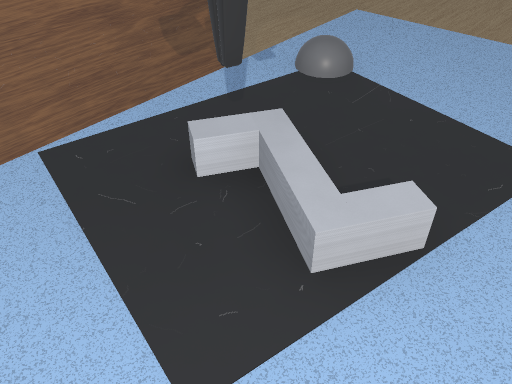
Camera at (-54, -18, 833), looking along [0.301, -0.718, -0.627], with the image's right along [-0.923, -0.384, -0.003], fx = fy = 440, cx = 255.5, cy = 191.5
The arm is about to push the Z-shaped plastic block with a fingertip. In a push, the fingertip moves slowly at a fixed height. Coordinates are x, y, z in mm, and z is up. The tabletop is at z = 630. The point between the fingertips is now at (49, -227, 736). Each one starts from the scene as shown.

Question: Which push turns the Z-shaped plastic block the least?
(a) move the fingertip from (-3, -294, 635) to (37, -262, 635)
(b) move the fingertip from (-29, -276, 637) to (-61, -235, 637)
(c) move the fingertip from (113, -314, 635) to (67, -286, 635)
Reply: (c)

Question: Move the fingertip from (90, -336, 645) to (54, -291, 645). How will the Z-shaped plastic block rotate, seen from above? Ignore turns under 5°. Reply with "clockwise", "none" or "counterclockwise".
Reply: none

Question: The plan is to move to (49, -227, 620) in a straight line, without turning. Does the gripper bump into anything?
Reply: Yes.

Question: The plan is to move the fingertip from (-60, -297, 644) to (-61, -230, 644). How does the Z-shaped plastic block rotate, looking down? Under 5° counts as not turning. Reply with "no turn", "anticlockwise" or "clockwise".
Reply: clockwise

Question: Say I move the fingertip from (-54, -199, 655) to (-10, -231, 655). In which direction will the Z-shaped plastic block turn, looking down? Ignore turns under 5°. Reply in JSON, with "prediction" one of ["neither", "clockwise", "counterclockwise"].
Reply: {"prediction": "neither"}

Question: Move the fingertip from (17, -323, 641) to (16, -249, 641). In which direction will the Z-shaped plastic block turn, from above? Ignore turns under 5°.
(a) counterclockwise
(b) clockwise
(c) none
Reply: a

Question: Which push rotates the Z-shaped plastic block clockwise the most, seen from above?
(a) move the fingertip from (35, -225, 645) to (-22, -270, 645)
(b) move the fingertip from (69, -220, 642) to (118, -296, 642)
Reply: (b)

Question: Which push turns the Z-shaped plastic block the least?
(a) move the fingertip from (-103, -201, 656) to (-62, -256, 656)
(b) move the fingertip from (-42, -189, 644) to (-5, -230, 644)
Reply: (b)

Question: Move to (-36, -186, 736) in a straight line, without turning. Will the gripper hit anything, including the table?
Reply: No

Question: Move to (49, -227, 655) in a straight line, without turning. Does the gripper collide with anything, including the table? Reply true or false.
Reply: false

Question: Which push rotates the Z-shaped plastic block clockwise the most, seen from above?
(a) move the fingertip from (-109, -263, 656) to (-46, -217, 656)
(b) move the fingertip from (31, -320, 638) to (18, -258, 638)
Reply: (a)

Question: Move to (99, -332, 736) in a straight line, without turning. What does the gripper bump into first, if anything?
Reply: Nothing
